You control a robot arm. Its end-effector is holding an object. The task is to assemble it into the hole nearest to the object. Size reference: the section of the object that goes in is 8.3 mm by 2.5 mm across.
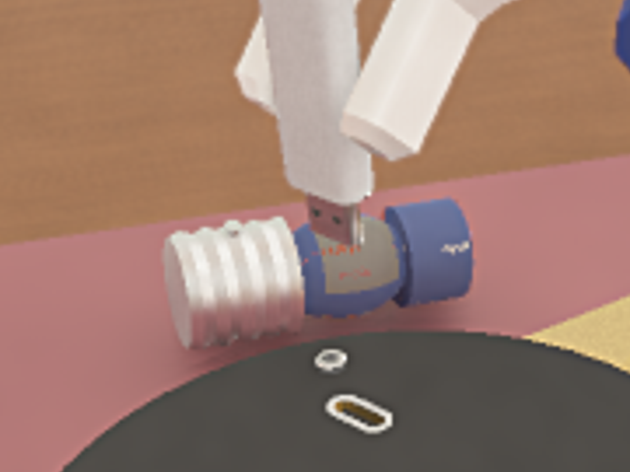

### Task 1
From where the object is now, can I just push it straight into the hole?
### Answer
Yes. It's lined up and straight, so guide it straight in.

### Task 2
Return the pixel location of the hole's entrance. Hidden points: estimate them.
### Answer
(359, 413)

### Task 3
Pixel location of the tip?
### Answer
(336, 235)

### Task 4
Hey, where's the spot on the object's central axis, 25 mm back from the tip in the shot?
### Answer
(311, 44)

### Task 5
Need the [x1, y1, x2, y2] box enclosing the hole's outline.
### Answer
[334, 399, 385, 427]

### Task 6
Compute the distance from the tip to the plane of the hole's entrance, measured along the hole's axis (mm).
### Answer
27.7 mm

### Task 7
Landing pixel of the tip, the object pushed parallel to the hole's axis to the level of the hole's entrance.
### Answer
(359, 413)

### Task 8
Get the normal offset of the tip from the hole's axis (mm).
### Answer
0.0 mm
